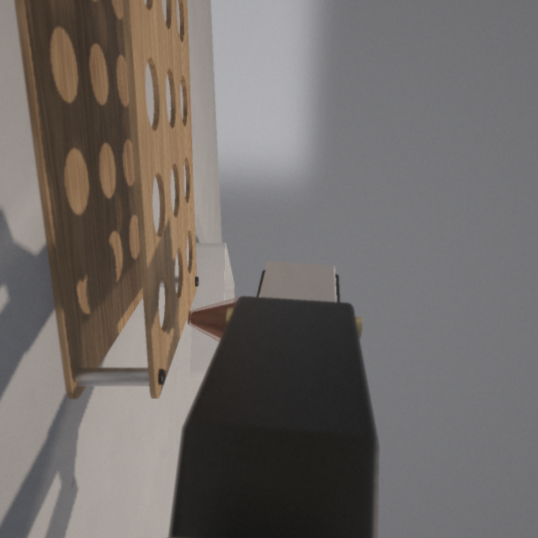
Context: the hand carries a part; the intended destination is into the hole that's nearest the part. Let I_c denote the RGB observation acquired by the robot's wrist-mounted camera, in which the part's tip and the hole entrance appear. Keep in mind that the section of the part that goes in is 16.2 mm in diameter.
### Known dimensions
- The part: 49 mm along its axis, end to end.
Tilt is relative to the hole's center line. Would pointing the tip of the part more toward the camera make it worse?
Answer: Yes

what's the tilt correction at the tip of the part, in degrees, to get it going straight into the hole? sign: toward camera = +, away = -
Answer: -19°

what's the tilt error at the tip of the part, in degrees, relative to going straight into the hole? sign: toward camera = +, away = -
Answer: +19°

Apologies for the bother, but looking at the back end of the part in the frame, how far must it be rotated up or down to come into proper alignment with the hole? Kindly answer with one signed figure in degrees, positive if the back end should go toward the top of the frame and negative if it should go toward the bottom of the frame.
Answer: +7°

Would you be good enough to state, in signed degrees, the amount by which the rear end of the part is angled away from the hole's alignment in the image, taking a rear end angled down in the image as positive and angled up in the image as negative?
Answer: +7°

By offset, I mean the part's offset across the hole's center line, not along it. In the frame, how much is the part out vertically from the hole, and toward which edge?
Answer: 4 mm, toward the bottom edge
